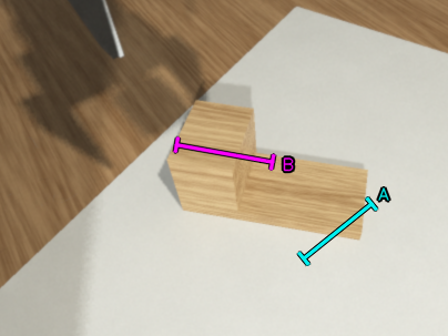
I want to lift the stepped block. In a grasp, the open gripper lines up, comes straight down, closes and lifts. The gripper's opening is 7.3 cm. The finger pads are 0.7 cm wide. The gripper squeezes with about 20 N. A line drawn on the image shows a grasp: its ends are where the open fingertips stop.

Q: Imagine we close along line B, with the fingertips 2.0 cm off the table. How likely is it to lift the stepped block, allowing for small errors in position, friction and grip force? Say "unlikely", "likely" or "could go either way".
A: likely
